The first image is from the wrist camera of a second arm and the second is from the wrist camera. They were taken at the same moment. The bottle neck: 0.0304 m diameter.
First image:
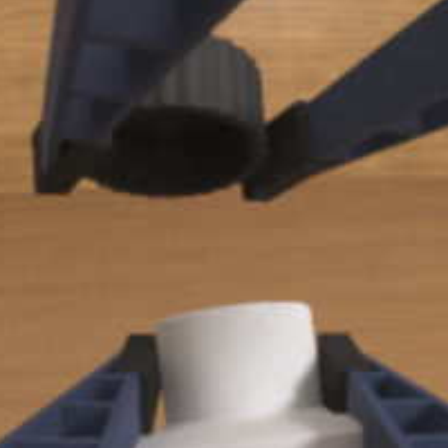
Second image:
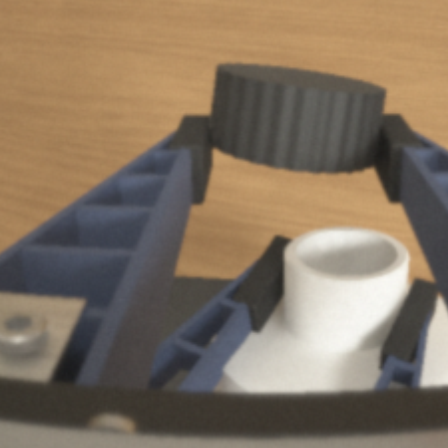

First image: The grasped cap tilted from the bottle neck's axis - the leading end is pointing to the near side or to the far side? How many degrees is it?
near side, 8°

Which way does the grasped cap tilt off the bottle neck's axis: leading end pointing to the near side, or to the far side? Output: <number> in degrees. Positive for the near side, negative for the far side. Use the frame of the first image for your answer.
8

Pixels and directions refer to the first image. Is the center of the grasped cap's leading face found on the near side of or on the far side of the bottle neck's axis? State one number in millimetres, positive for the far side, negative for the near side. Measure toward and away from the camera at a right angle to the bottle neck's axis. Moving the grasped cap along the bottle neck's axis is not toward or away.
-14.1

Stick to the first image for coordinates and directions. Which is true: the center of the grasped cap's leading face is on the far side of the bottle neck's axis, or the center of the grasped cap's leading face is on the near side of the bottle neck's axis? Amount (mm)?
near side, 14.1 mm

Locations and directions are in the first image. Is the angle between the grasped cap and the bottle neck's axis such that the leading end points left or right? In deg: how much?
left, 5°

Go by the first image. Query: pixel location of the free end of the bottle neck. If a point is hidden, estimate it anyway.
[232, 316]

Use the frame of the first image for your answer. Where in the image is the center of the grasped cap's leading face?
[168, 156]

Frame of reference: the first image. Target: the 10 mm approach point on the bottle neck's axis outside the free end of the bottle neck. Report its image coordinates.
[226, 266]

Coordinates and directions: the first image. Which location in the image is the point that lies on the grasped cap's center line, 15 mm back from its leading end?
[167, 89]

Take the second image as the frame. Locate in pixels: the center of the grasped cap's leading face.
[291, 150]

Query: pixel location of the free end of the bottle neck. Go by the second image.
[346, 251]

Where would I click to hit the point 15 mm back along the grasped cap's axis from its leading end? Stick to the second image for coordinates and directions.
[301, 82]

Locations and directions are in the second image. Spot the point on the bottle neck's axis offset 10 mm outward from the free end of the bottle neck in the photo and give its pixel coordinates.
[348, 214]

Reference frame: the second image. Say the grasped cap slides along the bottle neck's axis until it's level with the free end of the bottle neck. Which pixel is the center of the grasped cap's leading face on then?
[289, 268]

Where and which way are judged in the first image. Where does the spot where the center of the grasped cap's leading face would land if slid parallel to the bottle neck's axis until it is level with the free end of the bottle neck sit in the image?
[185, 311]

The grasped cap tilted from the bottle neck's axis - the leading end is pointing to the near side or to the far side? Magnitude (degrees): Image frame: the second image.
near side, 6°

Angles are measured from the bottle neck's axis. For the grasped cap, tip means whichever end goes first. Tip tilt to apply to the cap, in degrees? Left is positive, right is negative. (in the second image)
-8°

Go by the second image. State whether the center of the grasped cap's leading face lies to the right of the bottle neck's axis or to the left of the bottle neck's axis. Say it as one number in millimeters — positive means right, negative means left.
-13.4

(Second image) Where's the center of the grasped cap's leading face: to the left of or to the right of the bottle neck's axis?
left
